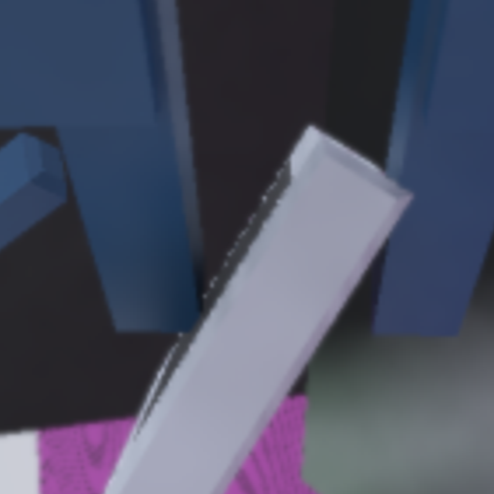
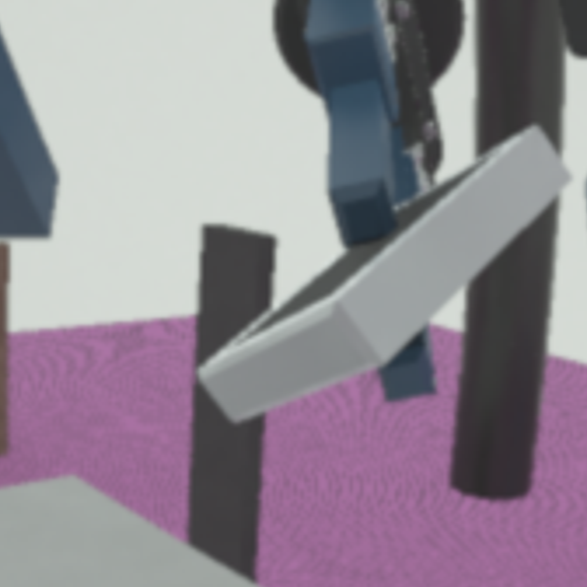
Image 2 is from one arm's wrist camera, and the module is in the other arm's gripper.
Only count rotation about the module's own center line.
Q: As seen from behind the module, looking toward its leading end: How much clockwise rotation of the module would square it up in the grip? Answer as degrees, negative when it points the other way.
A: -30.7
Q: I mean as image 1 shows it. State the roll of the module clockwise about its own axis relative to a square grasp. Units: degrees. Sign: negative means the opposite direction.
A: 30.7
